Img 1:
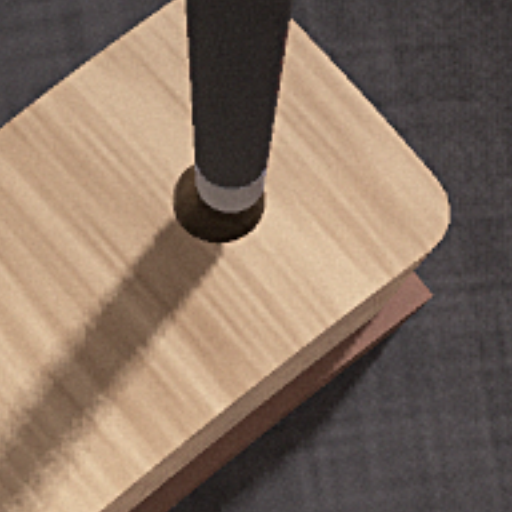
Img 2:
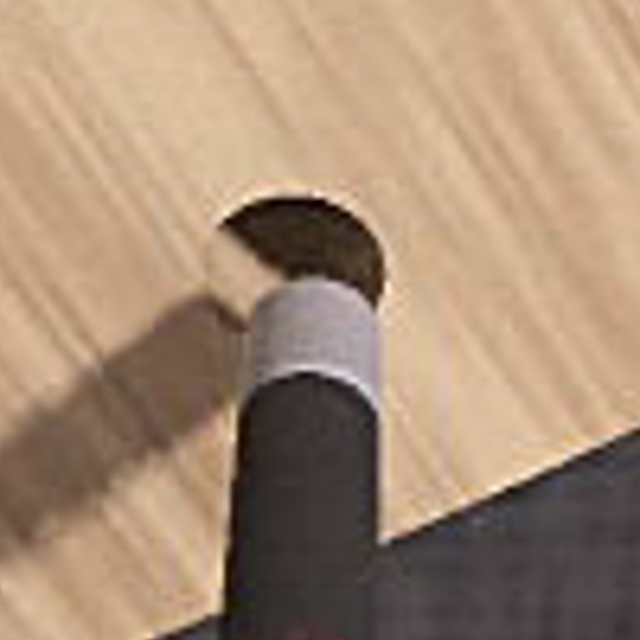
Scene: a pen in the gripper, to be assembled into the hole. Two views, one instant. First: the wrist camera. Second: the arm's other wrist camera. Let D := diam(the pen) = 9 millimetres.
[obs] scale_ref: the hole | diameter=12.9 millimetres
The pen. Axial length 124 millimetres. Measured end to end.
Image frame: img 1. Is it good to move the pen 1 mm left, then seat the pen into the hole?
Yes. It's already straight, so go ahead.
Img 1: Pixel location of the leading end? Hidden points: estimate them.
(230,182)
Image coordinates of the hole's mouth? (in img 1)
(218,199)
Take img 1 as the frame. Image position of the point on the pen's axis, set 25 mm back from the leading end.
(233,120)
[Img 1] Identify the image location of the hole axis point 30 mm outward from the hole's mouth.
(221,129)
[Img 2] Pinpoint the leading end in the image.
(313,327)
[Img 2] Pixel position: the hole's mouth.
(293,274)
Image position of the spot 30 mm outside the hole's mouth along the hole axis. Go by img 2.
(281,527)
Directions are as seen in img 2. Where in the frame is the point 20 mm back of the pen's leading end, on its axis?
(305,500)
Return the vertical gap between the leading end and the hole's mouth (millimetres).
7
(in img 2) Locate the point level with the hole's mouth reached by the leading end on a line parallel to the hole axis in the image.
(314,272)
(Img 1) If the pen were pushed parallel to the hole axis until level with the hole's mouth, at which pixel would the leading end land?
(229,197)
